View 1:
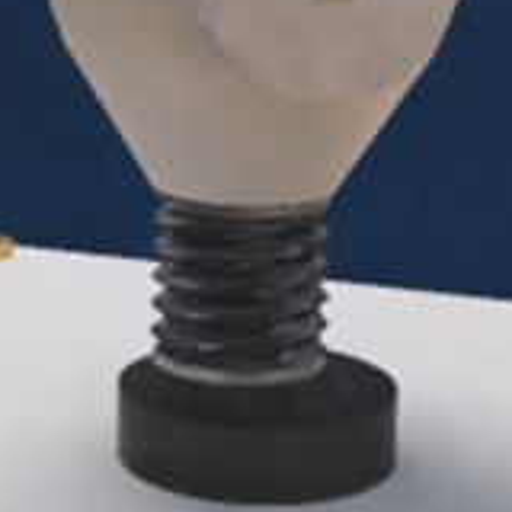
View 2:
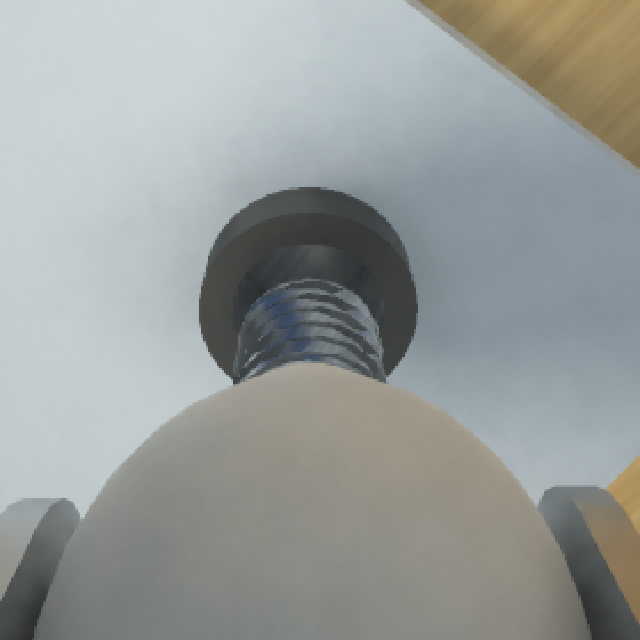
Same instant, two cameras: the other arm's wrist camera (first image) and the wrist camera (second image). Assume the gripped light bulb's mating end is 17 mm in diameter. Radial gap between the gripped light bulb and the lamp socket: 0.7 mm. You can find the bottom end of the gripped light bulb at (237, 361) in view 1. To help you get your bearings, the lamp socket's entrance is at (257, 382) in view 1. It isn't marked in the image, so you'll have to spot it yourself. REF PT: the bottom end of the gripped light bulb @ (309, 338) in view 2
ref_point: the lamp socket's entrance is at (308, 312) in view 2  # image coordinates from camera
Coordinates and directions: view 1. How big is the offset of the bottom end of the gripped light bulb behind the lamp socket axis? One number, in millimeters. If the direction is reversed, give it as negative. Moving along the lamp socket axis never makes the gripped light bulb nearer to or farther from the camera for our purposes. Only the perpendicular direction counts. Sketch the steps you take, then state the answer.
View 1: leading end at (237, 361), lamp socket at (257, 382)
View 2: leading end at (309, 338), lamp socket at (308, 312)
Let g be the gap along the axis, d the offset away from view 1's camera, and s the offset to the right in view 1
s ≈ -1.9 mm
In view 1 it looks 1.8 mm out along the axis: 0.95 g + 0.31 d = 1.8
In view 2 it looks 0.1 mm across the axis (right is positive): -0.94 d + 0.33 s = 0.1
Solving: g = 2.1 mm, d = -0.8 mm
=> -0.8

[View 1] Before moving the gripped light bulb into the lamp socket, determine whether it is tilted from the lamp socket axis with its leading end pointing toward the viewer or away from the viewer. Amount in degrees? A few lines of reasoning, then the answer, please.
If it were straight, the gripped light bulb would be seen about 72° from end-on
It's seen about 73° from end-on
Its back end leans 73 - 72 = 1° away from the viewer, so its leading end points toward the viewer
=> toward, 1°
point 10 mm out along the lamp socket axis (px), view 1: (258, 280)
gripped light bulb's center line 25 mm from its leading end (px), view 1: (245, 102)
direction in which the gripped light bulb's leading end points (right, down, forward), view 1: [-0.02, 0.99, 0.13]
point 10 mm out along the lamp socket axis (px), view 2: (309, 365)
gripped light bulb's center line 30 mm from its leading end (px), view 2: (311, 553)
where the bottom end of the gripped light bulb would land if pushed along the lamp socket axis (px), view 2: (309, 327)
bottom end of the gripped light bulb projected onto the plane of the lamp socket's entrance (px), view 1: (237, 384)

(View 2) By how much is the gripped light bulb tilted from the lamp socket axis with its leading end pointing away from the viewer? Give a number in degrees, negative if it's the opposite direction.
+1
